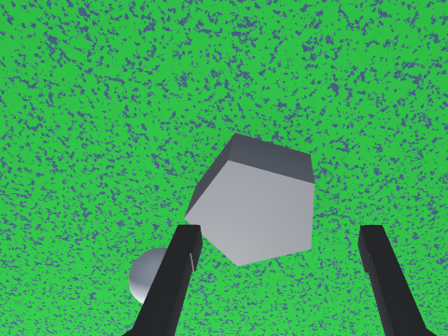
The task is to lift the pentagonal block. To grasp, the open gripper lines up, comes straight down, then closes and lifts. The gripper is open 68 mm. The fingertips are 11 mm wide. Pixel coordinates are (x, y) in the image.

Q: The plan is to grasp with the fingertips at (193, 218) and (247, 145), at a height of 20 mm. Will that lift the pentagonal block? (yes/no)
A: yes
